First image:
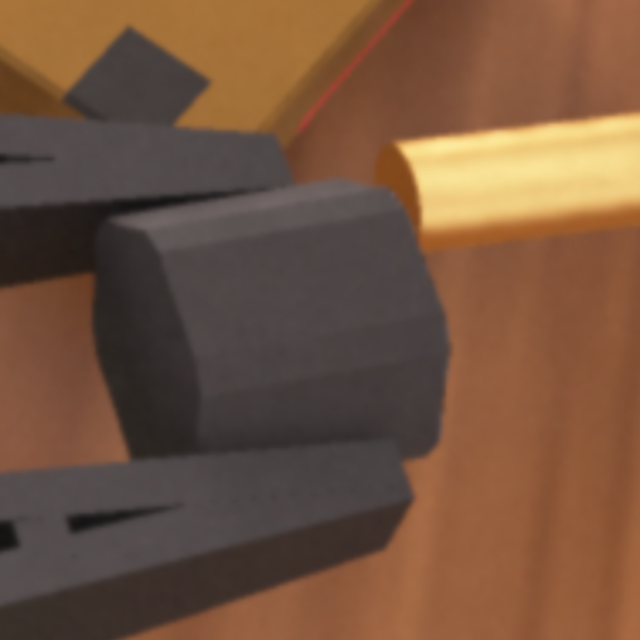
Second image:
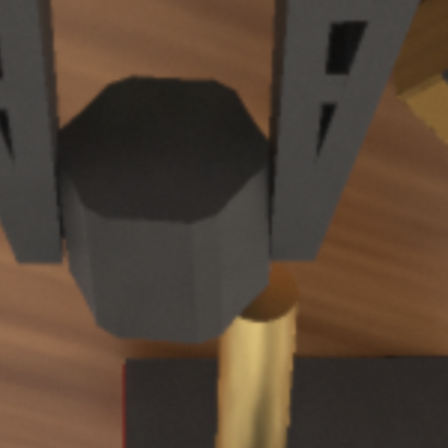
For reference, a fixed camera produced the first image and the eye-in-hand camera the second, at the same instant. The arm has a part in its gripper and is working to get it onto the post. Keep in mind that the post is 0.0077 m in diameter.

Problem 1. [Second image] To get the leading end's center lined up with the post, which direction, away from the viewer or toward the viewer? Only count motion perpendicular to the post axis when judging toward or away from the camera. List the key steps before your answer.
The second image: leading end at [169, 270], post at [259, 291]
The first image: leading end at [387, 314], post at [397, 198]
Let g be the gap along the axis, d the offset away from the second image's camera, and s the offset to the right in the second image
s ≈ -8.9 mm
In the second image it looks 1.6 mm out along the axis: 0.62 g + 0.79 d + 0.03 s = 1.6
In the first image it looks 1.8 mm out along the axis: 0.92 g + 0.35 d + 0.18 s = 1.8
Solving: g = 4.0 mm, d = -0.8 mm
=> away
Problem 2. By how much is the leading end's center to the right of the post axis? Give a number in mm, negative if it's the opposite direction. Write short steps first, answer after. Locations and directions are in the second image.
Leading end at [169, 270], post at [259, 291]
Gap along the axis ≈ 4.0 mm
Pushed straight on, it lands at [169, 295]
Its miss has a component of 89.6 px to the left
Scale that way ≈ 10.04 px/mm
Offset = 89.6 / 10.04 = 8.9 mm
=> -8.9
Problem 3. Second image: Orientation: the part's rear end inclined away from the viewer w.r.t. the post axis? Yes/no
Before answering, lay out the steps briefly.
Leading end at [169, 270]
10 mm back along its center line: [165, 201]
If it were straight, that would be at [169, 203]
The difference has a component of 2.3 px away from the viewer
At about 8.09 px/mm, that's 2.3 / 8.09 = 0.3 mm
Its rear end leans asin(0.3 / 10) = 2° that way, so its leading end points toward the viewer
=> yes
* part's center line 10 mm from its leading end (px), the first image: [247, 339]
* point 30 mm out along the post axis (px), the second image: [271, 79]
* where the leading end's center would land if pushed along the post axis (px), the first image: [443, 307]
